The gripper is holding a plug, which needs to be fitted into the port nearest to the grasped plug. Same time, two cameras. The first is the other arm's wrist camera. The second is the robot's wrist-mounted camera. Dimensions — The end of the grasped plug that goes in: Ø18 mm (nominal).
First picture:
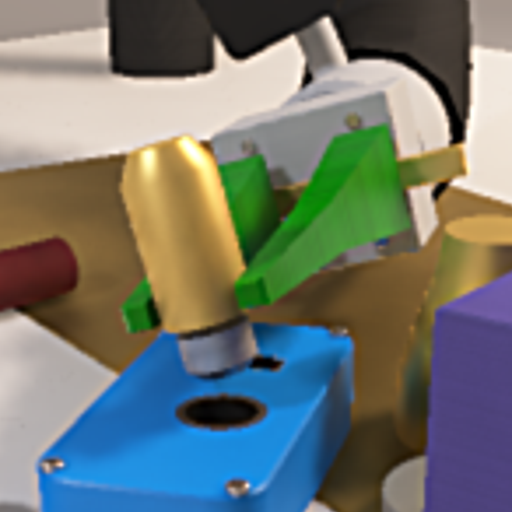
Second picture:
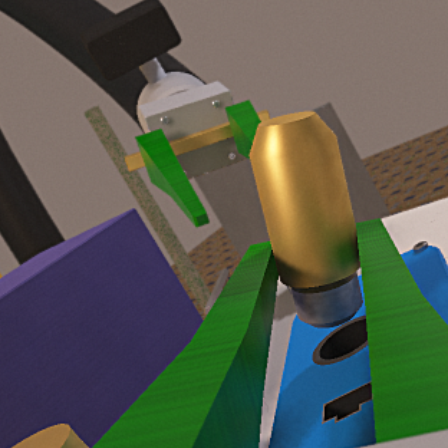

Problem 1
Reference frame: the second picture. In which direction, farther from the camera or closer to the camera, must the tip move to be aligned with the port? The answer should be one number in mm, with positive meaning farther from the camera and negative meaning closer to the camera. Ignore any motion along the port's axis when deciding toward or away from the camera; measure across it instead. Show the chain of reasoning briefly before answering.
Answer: The second picture: tip at (332, 316), port at (348, 338)
The first picture: tip at (225, 371), port at (221, 411)
Let g be the gap along the axis, d the offset away from the second picture's camera, and s the offset to the right in the second picture
s ≈ -0.8 mm
In the second picture it looks 7.1 mm out along the axis: 0.93 g + 0.37 d = 7.1
In the first picture it looks 9.8 mm out along the axis: 0.92 g - 0.39 d + 0.03 s = 9.8
Solving: g = 9.1 mm, d = -3.7 mm
Answer: 3.7
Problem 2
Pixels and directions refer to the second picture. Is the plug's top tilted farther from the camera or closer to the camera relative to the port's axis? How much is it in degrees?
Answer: Closer, 6°
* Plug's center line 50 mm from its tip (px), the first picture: (165, 166)
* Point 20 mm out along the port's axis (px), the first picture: (219, 333)
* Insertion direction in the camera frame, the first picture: [0.01, 0.88, 0.47]
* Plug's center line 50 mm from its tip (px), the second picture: (291, 138)
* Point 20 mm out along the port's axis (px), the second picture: (313, 278)
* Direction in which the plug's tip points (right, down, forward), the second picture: [0.20, 0.96, 0.21]
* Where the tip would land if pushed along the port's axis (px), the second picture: (348, 344)
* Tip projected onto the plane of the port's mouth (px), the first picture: (225, 405)
